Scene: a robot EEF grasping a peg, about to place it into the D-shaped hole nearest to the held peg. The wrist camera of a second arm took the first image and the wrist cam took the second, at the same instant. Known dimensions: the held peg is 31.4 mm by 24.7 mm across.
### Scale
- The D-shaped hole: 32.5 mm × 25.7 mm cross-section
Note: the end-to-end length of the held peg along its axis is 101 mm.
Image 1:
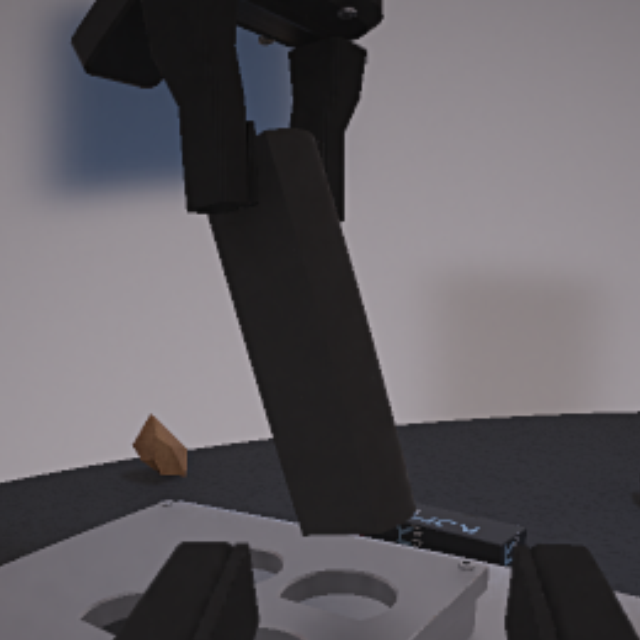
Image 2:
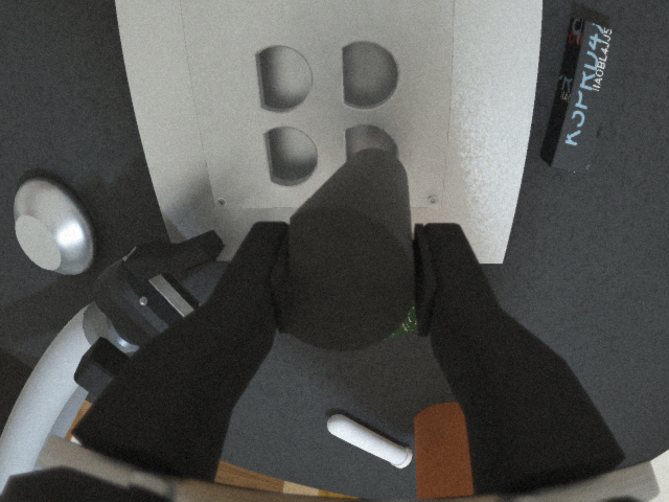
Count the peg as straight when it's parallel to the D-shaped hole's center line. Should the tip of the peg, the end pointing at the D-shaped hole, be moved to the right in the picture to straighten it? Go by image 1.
No
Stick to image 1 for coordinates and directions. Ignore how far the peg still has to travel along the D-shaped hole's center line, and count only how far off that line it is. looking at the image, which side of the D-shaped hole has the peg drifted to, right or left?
right
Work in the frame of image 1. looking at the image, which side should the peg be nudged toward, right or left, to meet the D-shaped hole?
left
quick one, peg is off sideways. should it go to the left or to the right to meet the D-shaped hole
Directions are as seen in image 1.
to the left
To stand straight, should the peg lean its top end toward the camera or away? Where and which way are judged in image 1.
toward
